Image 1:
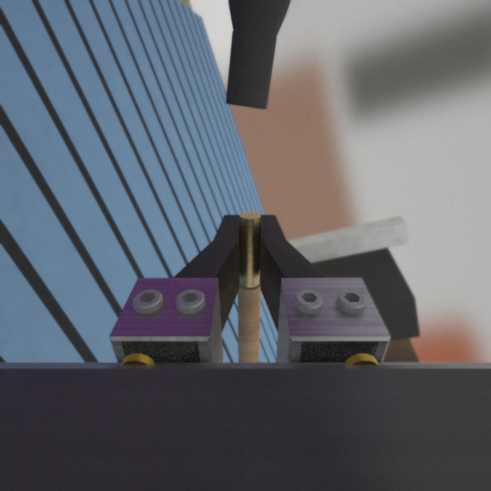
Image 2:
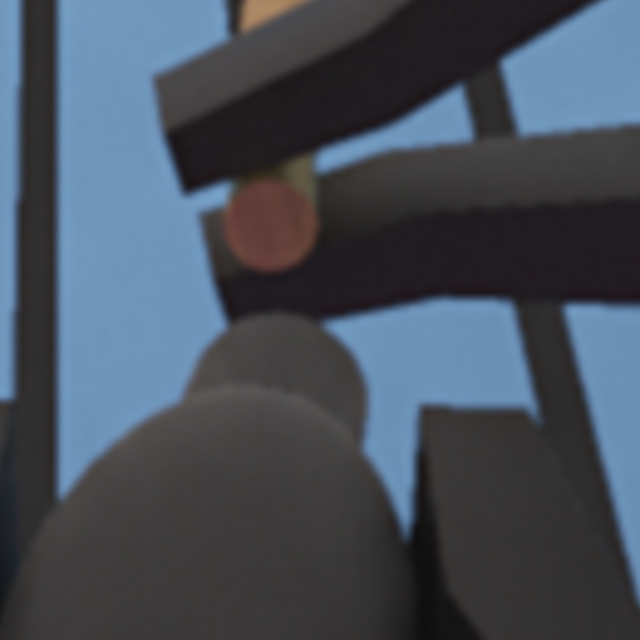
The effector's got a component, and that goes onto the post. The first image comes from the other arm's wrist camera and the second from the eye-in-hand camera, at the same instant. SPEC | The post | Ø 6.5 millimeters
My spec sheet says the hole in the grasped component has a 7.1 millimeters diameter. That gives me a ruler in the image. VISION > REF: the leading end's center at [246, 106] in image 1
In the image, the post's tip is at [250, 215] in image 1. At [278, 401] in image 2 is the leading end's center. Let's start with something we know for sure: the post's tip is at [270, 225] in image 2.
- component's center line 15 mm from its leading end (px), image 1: [254, 39]
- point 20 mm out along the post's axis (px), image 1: [250, 146]
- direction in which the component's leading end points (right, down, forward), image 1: [-0.13, 0.91, 0.39]
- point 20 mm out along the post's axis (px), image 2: [263, 325]
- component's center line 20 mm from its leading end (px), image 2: [248, 511]
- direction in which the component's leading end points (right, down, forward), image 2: [0.11, -0.36, 0.93]
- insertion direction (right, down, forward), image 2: [0.06, -0.46, 0.89]
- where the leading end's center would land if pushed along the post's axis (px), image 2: [286, 239]
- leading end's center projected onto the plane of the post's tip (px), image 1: [245, 216]
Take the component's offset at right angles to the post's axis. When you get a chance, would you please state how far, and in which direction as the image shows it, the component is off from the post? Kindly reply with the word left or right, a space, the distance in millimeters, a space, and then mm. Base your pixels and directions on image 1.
left 1.3 mm
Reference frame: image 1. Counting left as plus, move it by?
-1.3 mm
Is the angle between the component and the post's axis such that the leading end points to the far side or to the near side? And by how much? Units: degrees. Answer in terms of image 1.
1° to the near side
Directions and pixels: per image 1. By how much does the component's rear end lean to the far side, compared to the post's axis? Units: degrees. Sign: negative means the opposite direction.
1
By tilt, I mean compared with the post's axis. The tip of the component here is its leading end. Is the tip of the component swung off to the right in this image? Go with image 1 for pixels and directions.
No.
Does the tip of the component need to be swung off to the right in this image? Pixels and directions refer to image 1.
Yes.
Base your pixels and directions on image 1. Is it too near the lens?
Yes
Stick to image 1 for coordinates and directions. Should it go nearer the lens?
No
